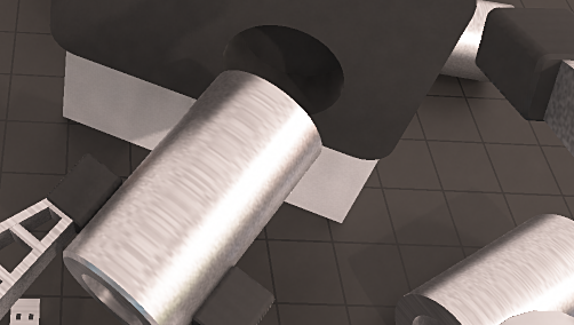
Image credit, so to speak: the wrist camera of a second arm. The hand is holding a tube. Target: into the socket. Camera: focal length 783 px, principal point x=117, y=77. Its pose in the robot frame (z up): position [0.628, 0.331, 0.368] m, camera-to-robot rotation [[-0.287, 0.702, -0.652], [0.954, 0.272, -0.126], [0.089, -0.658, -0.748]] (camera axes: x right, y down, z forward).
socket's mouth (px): x=281, y=72
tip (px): x=266, y=116
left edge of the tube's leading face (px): x=215, y=81
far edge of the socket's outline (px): x=267, y=111
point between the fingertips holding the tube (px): x=176, y=226
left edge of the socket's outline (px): x=223, y=52
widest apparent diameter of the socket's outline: 124 px
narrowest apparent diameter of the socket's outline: 86 px
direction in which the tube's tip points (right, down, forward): [0.64, -0.68, 0.36]
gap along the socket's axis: 15.9 mm
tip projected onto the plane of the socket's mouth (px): x=282, y=72
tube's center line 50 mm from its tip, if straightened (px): x=202, y=292
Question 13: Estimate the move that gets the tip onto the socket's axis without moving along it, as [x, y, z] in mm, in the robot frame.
[0.0, -0.2, -0.1]
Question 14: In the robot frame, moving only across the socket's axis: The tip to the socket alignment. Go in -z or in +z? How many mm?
-z, 0.1 mm
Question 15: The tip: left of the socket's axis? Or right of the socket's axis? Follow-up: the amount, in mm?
right, 0.2 mm
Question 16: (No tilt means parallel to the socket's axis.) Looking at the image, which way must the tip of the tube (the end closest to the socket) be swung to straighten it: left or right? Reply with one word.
left
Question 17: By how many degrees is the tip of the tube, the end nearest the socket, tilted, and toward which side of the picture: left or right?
17° to the right
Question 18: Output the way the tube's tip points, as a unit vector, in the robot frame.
[-0.89, 0.38, 0.23]
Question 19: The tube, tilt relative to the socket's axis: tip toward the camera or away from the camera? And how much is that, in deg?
toward, 14°
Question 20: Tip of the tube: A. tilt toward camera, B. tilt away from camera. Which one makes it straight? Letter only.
B
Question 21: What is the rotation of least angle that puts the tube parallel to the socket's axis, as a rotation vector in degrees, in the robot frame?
[-1, -13, 17]
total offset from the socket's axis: 0.3 mm
